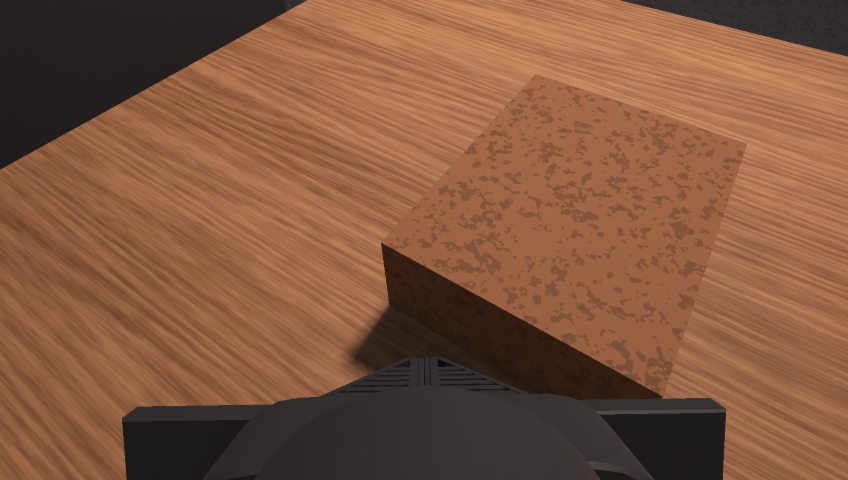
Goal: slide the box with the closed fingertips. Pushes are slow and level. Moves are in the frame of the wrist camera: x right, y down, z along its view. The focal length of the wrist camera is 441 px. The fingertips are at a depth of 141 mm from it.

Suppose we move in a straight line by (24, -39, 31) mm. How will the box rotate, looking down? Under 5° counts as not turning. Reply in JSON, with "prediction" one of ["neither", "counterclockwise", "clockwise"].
{"prediction": "clockwise"}
